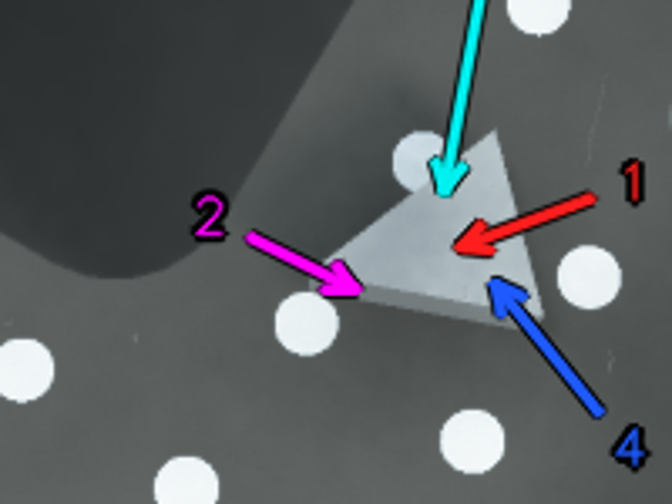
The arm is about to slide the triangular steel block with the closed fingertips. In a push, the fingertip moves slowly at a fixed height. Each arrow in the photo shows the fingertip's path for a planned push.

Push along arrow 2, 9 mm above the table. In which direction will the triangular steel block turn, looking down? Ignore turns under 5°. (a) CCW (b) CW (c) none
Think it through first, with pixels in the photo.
The push goes from [251, 237] to [354, 289].
In the photo, it goes mostly right.
The center of mass is at [445, 249].
The push's line passes below the center of mass.
Pushing right, below the center of mass, turns it counterclockwise.
Answer: a
